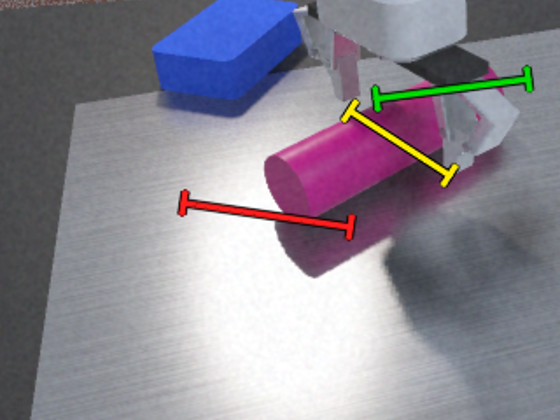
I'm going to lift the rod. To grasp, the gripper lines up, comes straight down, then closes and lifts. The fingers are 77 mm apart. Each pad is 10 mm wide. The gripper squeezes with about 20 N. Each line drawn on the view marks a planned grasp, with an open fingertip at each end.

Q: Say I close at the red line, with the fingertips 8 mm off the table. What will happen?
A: A finger catches its edge, and pushes it aside.
